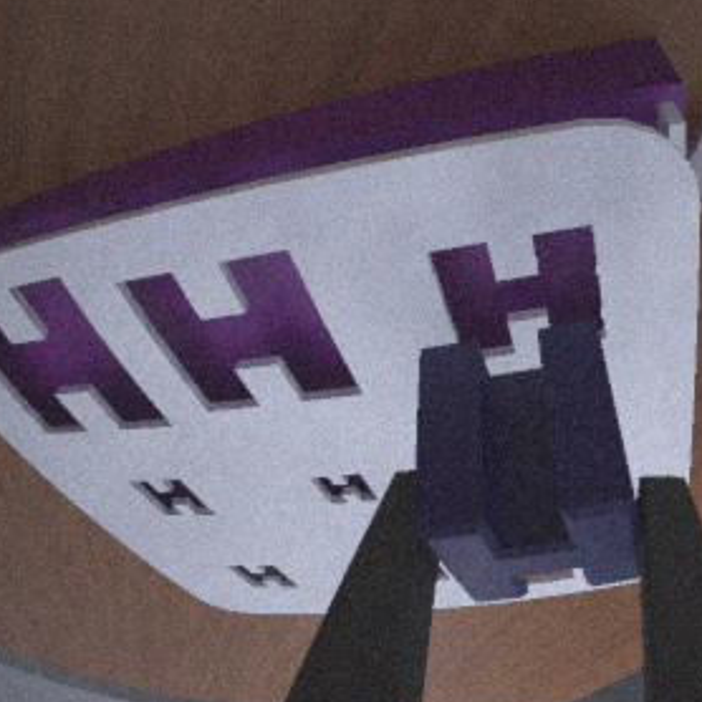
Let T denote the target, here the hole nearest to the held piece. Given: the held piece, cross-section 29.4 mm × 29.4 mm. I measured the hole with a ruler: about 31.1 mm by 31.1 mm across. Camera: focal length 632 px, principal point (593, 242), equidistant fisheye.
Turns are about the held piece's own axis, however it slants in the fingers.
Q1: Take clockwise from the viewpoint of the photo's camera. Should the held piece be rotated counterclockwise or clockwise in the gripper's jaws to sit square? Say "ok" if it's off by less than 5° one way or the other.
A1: Clockwise

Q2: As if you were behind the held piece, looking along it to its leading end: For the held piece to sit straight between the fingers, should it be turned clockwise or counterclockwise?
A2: Clockwise
